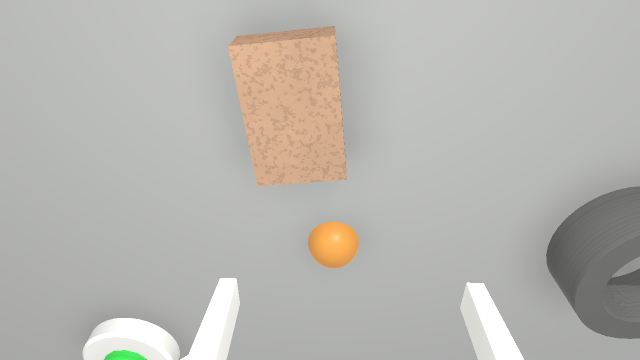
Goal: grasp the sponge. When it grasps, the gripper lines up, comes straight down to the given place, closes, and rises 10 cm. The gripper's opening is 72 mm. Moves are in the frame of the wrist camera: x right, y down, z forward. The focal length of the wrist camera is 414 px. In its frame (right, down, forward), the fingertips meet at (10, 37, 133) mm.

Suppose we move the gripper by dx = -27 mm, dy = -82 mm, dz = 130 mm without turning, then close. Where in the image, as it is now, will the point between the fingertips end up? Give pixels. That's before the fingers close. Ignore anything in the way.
(292, 108)

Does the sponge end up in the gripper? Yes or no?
Yes

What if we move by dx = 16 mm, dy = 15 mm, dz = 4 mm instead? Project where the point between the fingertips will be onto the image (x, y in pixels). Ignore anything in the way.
(398, 337)

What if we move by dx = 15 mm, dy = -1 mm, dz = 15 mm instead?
(390, 279)
